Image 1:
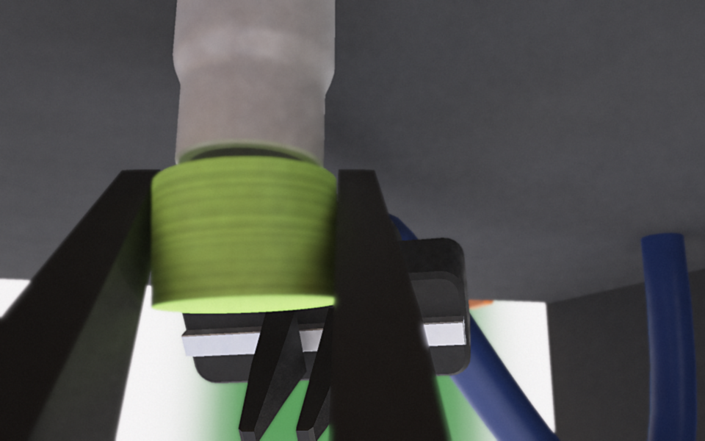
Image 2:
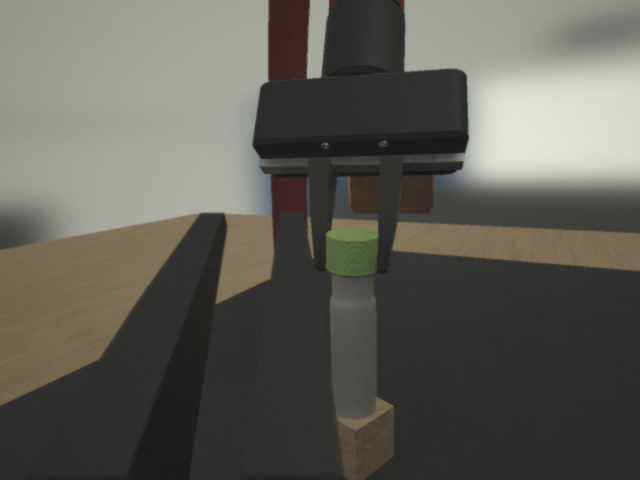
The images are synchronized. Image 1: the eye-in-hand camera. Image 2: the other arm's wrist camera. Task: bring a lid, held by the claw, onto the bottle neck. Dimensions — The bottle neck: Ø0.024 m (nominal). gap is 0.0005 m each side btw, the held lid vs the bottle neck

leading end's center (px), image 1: (246, 183)
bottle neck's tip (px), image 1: (250, 169)
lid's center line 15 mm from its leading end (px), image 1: (248, 274)
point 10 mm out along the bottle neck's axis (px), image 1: (247, 228)
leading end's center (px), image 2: (351, 267)
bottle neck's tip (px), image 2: (352, 271)
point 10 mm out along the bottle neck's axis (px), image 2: (352, 254)
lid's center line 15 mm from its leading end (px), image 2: (352, 242)
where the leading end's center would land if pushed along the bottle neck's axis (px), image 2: (351, 271)
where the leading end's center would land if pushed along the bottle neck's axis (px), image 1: (247, 170)

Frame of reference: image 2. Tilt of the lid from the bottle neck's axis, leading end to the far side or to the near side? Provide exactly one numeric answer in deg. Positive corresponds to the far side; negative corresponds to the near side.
3

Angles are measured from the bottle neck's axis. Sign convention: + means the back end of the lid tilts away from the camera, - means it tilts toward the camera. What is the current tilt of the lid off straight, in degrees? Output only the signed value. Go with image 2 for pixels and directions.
-3

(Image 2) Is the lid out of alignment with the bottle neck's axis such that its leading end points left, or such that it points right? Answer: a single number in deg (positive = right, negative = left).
-3

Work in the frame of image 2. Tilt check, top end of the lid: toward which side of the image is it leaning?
Right

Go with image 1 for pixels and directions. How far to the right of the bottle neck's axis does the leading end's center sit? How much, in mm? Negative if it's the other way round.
-0.6
